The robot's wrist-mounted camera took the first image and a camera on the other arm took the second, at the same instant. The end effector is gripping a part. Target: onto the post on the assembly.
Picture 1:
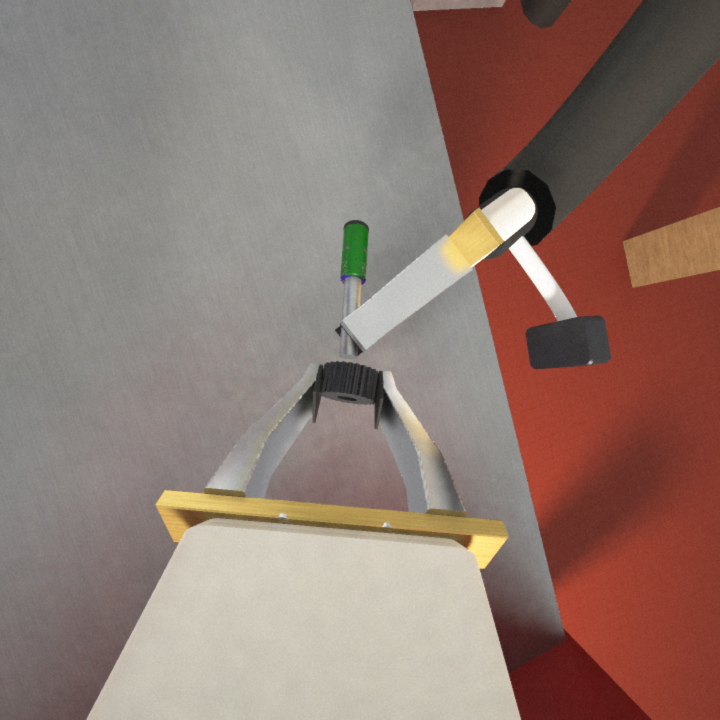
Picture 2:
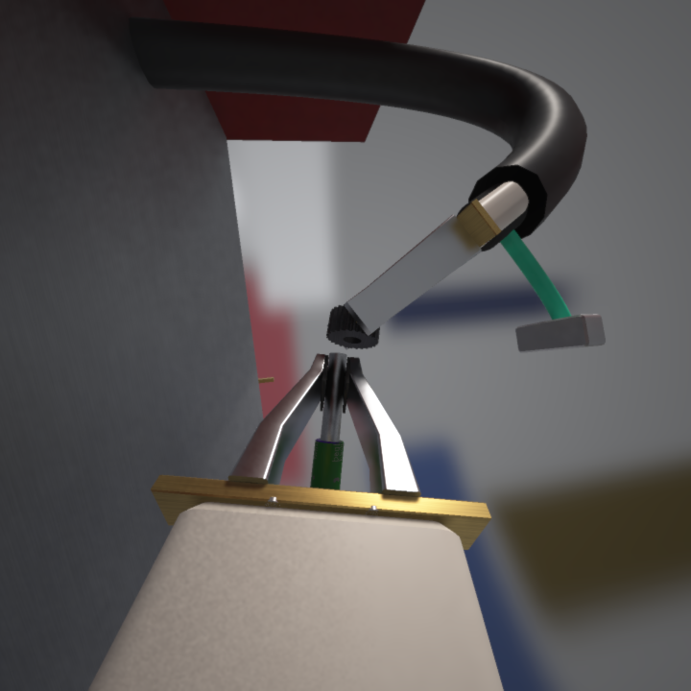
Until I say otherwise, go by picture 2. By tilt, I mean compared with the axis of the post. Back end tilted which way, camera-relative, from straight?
Away from the camera.
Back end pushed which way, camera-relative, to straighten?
Toward the camera.
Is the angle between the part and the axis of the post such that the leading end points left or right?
left
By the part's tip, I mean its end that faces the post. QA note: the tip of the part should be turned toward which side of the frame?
Right
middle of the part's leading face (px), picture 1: (351, 370)
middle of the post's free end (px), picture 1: (348, 356)
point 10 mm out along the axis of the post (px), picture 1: (347, 372)
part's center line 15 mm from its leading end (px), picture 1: (347, 394)
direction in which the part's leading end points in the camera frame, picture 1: [0.15, -0.94, 0.30]
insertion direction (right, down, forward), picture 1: [0.05, -0.98, 0.22]
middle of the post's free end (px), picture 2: (338, 354)
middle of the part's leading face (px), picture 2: (352, 340)
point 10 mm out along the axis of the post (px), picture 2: (339, 339)
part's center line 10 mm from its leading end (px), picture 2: (354, 326)
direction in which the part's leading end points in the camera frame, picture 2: [-0.14, 0.93, -0.33]
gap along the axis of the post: 9.9 mm
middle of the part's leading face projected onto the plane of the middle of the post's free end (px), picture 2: (350, 355)
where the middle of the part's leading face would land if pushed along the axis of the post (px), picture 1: (352, 354)
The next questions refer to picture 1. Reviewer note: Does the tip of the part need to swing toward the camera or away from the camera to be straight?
The tip needs to swing 5° toward the camera.
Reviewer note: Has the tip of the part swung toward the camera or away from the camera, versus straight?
The tip has swung 5° away from the camera.
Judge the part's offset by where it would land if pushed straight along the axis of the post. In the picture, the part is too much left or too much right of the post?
Too much right
